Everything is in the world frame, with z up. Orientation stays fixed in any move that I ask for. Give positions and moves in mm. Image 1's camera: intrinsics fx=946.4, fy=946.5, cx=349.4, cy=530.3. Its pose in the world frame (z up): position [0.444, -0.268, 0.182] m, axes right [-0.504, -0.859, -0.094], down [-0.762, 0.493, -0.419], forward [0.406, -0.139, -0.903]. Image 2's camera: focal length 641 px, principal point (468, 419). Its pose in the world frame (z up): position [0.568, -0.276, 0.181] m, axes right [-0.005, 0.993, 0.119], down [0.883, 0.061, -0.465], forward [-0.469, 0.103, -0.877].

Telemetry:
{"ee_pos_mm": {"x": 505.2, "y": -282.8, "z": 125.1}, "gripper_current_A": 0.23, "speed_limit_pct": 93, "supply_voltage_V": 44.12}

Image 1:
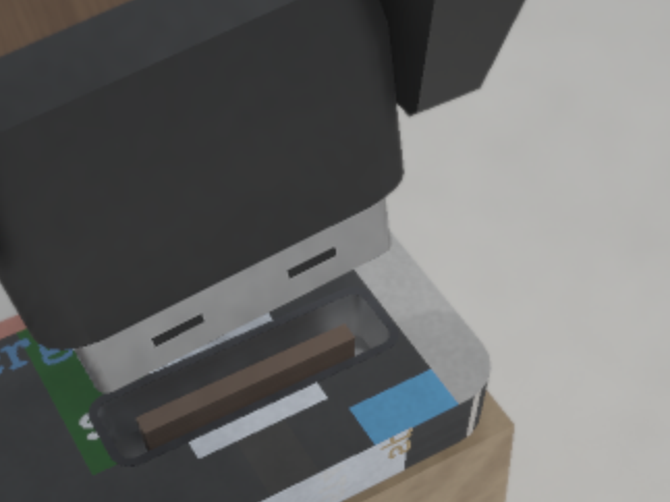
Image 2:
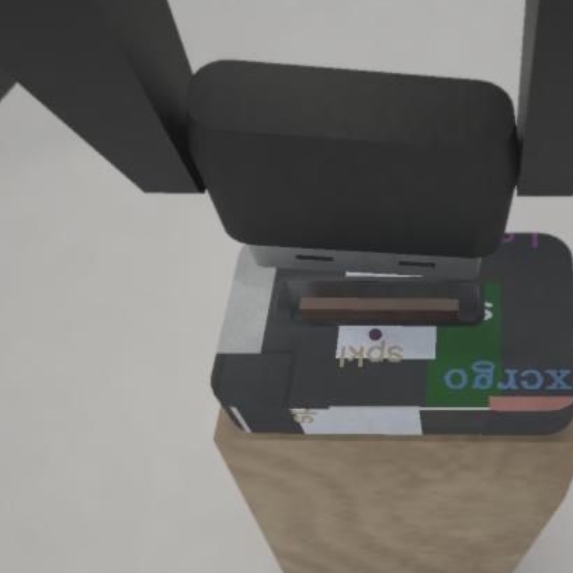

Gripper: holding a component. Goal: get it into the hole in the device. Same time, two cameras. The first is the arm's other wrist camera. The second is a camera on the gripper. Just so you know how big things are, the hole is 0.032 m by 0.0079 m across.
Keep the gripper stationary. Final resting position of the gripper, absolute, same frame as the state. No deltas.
{"x": 505.2, "y": -282.8, "z": 125.1}
